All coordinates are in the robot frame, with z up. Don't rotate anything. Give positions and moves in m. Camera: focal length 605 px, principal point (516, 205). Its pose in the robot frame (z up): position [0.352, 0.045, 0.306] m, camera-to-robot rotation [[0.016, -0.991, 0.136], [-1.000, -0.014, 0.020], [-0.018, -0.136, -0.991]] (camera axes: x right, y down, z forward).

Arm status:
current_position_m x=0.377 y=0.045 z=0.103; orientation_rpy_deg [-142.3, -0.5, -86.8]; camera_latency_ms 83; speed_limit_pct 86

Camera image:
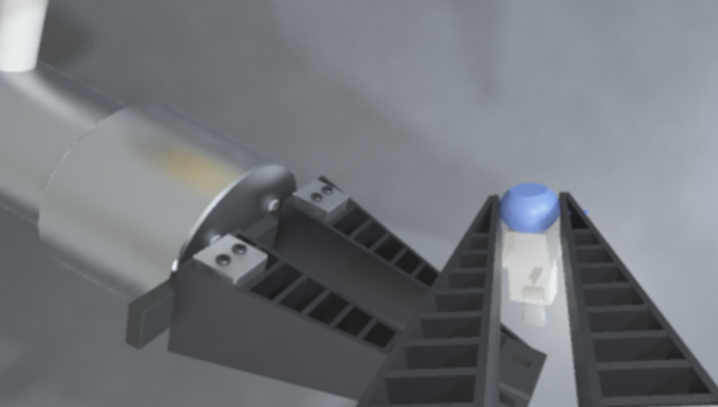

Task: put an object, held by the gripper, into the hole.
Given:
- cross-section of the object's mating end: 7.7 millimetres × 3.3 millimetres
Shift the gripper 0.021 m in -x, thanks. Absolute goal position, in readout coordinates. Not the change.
x=0.356 y=0.045 z=0.103
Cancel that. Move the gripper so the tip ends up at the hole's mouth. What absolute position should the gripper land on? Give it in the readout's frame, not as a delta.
x=0.362 y=0.050 z=0.089
